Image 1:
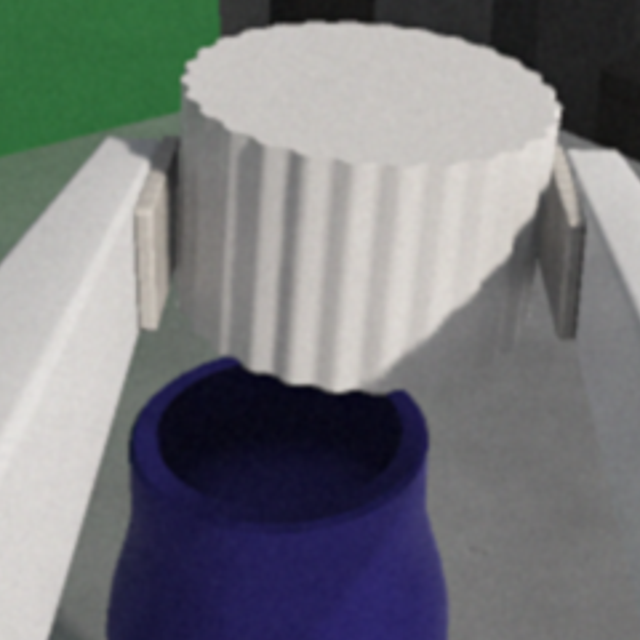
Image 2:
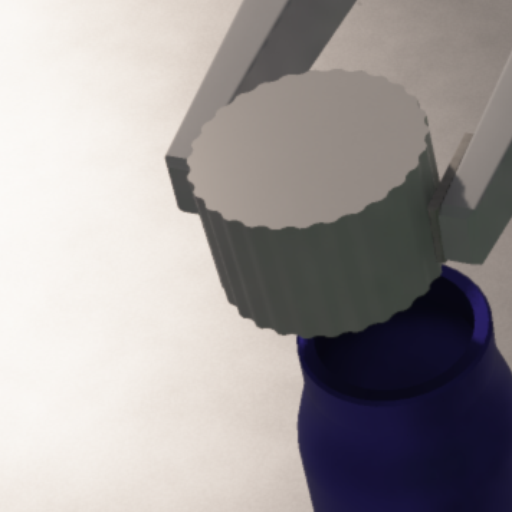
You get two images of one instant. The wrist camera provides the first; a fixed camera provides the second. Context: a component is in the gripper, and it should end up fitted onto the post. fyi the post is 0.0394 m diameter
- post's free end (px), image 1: (280, 427)
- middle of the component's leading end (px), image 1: (353, 287)
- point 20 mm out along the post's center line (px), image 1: (280, 294)
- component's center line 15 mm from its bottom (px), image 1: (363, 181)
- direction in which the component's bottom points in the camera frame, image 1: [-0.10, 0.93, 0.36]
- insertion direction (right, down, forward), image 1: [-0.04, 0.94, 0.35]
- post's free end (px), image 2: (394, 327)
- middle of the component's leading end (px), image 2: (336, 252)
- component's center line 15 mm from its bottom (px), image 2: (321, 196)
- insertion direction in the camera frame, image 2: [0.03, 0.76, 0.65]
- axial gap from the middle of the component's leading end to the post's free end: 20.5 mm
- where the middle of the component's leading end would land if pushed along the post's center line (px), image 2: (349, 323)
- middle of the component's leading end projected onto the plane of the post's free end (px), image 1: (349, 423)

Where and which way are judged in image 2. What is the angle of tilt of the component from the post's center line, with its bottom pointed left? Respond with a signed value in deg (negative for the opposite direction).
-2

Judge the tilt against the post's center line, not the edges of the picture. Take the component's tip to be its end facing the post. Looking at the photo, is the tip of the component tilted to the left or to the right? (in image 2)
To the right.

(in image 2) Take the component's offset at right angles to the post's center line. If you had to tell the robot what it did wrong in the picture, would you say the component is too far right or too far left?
I'd say it's too far left.

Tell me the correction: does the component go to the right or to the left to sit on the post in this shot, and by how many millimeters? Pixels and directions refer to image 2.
To the right, 8.5 millimeters

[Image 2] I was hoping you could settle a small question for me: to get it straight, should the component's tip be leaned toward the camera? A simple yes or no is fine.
No

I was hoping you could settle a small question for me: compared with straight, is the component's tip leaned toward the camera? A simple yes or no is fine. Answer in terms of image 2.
Yes

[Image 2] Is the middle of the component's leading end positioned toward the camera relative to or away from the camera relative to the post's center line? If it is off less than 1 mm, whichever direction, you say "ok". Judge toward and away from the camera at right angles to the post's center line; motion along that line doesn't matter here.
away

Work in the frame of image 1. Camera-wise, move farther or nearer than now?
Nearer

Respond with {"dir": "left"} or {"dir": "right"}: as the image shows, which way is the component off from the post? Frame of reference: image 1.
{"dir": "right"}
